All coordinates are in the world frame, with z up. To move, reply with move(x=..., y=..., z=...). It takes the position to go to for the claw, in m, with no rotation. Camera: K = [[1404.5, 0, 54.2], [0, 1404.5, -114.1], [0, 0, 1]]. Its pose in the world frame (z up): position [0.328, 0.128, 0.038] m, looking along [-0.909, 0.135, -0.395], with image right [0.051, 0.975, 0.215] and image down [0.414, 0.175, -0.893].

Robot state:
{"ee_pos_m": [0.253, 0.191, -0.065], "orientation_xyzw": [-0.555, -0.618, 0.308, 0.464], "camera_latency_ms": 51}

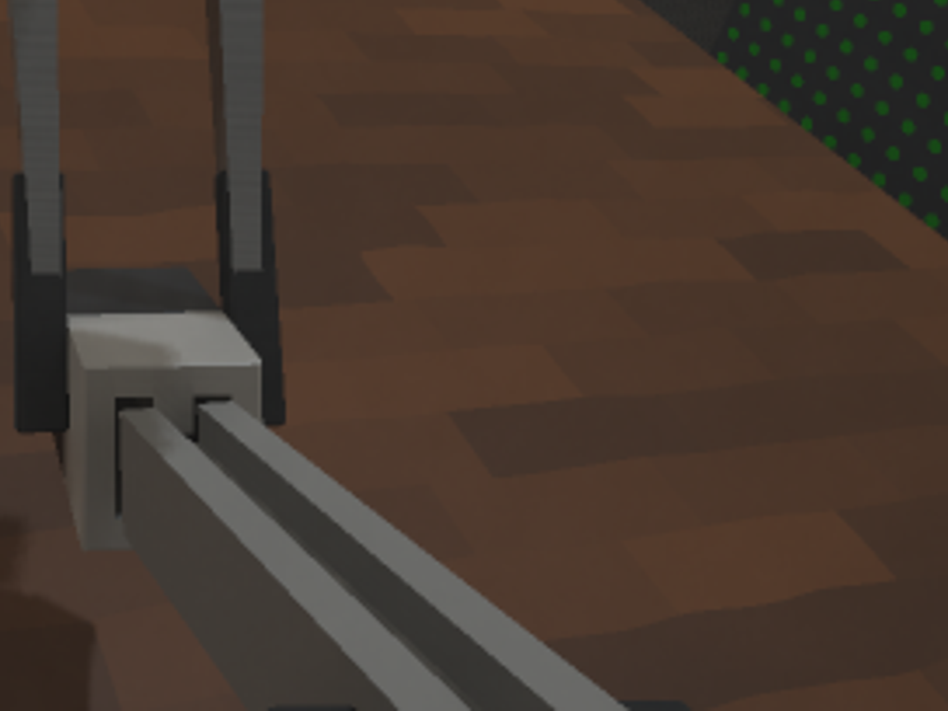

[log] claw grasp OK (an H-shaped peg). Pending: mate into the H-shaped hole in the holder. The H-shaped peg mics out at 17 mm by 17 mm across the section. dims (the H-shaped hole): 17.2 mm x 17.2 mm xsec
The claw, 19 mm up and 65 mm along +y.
move(x=0.253, y=0.256, z=-0.046)
